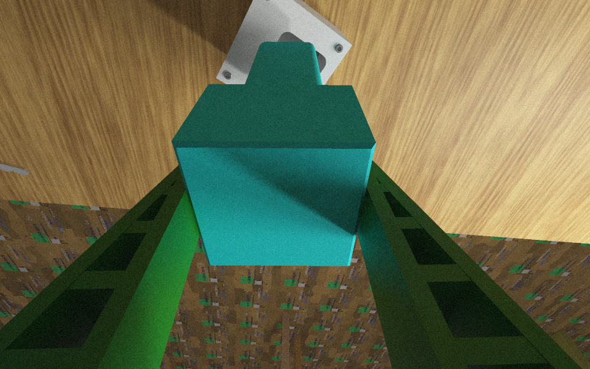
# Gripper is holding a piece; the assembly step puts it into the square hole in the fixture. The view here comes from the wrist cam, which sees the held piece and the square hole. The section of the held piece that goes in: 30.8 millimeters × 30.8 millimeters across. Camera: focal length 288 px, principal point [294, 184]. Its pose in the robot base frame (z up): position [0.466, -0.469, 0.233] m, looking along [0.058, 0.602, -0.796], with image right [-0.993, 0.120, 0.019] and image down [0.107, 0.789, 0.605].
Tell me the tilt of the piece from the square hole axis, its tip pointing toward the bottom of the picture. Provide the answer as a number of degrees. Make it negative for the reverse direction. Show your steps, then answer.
Tip at [287, 70]
50 mm back along its center line: [284, 108]
If it were straight, that would be at [286, 104]
The difference has a component of 3.5 px toward the bottom of the picture
At about 2.23 px/mm, that's 3.5 / 2.23 = 1.6 mm
Its rear end leans asin(1.6 / 50) = 2° that way, so its tip points toward the top of the picture
=> -2
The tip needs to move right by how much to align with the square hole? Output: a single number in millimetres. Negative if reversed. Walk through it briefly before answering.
Tip at [287, 70], square hole at [293, 68]
Gap along the axis ≈ 12.4 mm
Pushed straight in, it lands at [287, 64]
Its miss has a component of 6.1 px left
Scale that way ≈ 1.66 px/mm
Offset = 6.1 / 1.66 = 3.7 mm
=> 3.7
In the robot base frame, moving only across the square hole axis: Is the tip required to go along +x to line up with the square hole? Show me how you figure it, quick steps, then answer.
Move right ≈ 3.6 mm, along [-0.99, 0.12, 0.00]
Move toward the bottom of the picture ≈ 2.0 mm, along [0.12, 0.99, 0.00]
x: 3.6 × -0.99 + 2.0 × 0.12 = -3.3 mm
=> no
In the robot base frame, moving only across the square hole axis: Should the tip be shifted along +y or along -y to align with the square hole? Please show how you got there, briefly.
Move right ≈ 3.6 mm, along [-0.99, 0.12, 0.00]
Move toward the bottom of the picture ≈ 2.0 mm, along [0.12, 0.99, 0.00]
y: 3.6 × 0.12 + 2.0 × 0.99 = 2.4 mm
=> +y
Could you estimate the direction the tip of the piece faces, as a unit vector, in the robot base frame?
[-0.02, -0.03, -1.00]
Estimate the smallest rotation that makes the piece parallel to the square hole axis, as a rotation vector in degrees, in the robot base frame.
[2, -1, 0]
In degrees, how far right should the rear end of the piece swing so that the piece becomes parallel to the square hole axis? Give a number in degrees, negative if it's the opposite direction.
1
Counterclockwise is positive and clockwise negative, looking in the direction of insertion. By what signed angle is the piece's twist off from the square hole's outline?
+32°
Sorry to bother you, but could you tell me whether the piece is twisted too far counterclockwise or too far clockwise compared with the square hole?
Counterclockwise
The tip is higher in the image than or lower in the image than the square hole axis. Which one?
higher
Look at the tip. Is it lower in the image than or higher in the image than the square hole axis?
higher
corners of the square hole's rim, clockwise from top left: [284, 28], [329, 59], [300, 102], [258, 76]
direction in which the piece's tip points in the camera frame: [0.00, -0.63, 0.78]
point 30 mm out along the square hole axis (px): [294, 84]
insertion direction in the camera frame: [-0.02, -0.60, 0.80]
